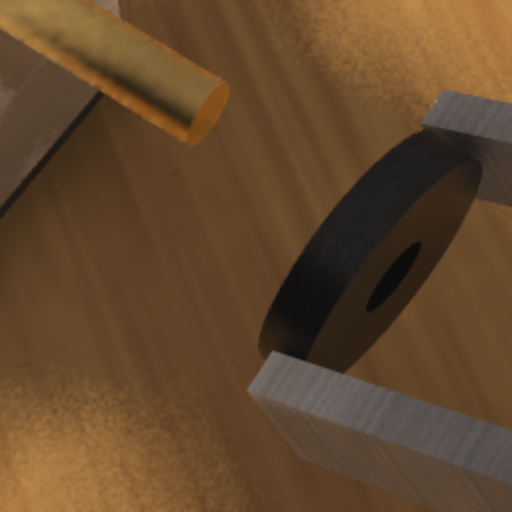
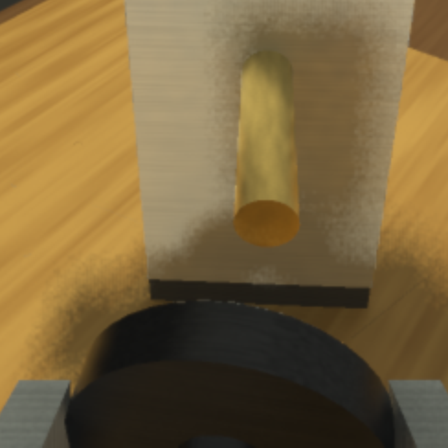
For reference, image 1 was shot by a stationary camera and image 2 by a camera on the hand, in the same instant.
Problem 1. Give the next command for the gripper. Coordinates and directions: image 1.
Tilt the gripped object's back end 5.8° toward the top of the picture, pivoting on its leading end. Shift the gripped object 5.3 mm toward the top of the picture and 1.8 mm toward the viewer. Then push it straight on.
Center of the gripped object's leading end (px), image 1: (350, 243)
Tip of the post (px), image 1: (208, 114)
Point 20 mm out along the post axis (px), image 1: (315, 180)
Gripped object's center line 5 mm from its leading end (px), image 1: (376, 263)
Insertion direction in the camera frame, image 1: [-0.83, -0.48, 0.27]
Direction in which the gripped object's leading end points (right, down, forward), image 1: [-0.77, -0.56, 0.31]
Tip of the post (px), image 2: (266, 223)
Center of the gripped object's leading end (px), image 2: (234, 402)
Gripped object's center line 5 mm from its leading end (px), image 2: (228, 438)
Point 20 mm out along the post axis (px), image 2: (266, 327)
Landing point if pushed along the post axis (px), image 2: (241, 237)
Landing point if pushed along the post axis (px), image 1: (193, 145)
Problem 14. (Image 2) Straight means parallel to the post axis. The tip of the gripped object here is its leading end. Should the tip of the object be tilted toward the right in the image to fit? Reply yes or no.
no
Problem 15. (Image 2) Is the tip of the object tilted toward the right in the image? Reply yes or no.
yes
